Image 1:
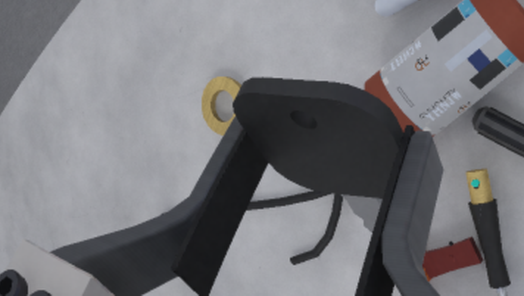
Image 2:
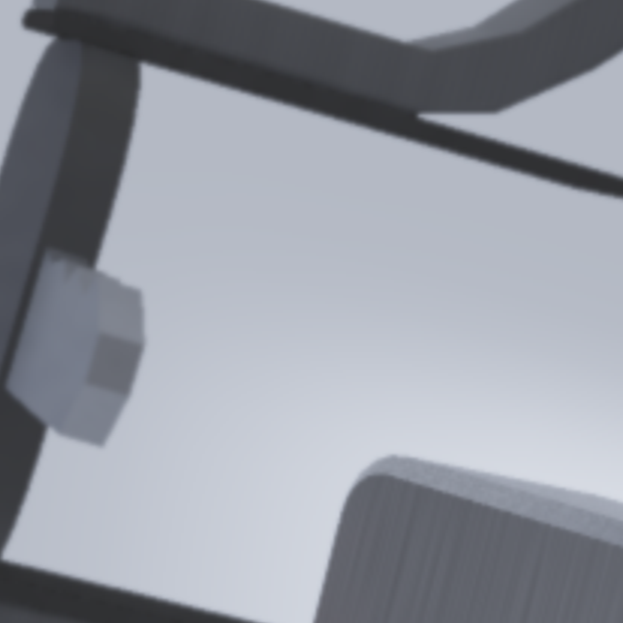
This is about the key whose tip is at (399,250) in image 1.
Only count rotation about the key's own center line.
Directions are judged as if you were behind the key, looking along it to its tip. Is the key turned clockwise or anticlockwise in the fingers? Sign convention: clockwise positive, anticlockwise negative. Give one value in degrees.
-1
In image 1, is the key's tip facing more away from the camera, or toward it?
away
